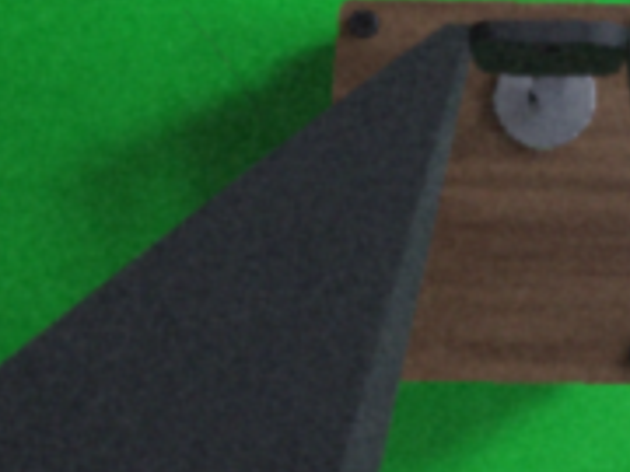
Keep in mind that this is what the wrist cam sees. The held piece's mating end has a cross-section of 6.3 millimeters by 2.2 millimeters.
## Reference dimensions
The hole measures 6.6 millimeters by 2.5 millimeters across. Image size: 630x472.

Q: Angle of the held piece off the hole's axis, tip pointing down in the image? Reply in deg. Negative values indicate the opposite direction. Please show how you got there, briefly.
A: Tip at (546, 102)
50 mm back along its center line: (548, 37)
If it were straight, that would be at (546, 89)
The difference has a component of 51.9 px up in the image
At about 7.03 px/mm, that's 51.9 / 7.03 = 7.4 mm
Its back end leans asin(7.4 / 50) = 9° that way, so its tip points down in the image
=> 9
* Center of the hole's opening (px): (544, 96)
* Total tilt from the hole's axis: 8°
